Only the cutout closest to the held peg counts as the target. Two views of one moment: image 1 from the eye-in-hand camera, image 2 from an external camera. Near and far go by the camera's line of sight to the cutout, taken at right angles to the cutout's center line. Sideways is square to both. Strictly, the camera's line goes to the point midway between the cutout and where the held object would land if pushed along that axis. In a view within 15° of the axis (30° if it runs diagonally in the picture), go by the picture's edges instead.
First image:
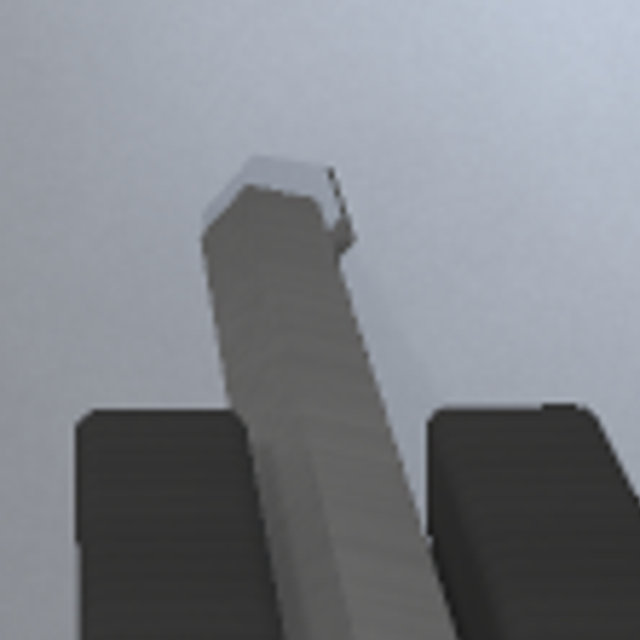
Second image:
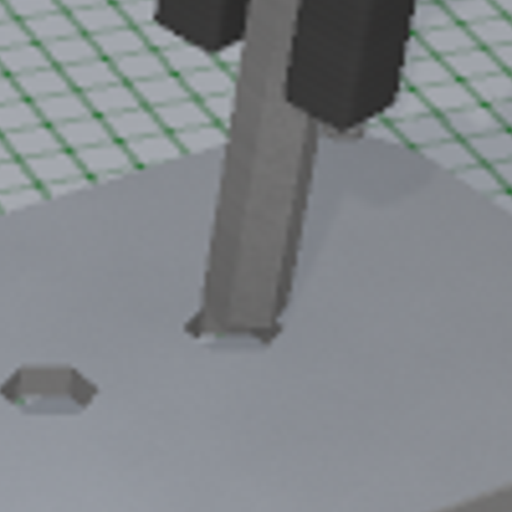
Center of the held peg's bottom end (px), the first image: (269, 251)
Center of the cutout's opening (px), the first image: (279, 227)
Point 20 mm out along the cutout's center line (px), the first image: (350, 381)
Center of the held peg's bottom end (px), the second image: (244, 302)
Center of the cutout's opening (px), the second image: (233, 328)
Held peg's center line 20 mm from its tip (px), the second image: (270, 152)
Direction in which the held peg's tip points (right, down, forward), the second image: [-0.06, 0.65, 0.76]
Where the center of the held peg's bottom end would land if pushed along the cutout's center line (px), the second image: (241, 334)
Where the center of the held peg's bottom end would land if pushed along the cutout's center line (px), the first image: (257, 223)
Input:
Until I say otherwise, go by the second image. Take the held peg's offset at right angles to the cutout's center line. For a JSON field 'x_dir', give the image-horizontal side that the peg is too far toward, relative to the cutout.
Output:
right
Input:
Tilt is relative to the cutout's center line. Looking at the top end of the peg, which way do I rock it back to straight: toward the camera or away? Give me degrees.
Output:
Away from the camera, 5°
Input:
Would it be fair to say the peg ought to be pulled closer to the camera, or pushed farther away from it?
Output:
pushed
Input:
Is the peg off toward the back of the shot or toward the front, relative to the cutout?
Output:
Toward the front
